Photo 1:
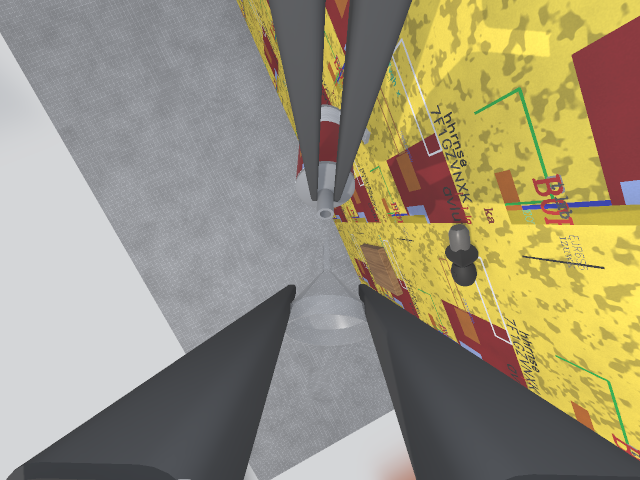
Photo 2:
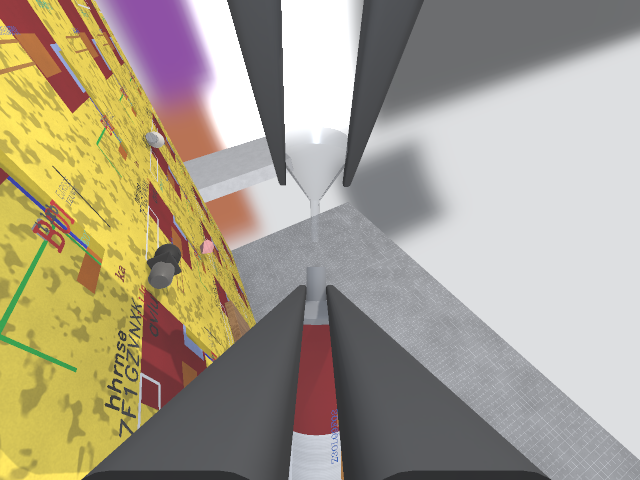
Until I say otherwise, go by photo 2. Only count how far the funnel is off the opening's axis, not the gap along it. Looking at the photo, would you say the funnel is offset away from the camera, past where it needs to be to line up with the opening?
Yes
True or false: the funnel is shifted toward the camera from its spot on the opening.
False
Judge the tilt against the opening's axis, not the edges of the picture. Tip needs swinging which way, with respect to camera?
Toward the camera.
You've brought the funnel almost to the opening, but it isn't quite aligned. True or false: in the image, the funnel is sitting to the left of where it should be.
True
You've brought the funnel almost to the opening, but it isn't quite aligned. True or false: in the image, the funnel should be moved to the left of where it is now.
False
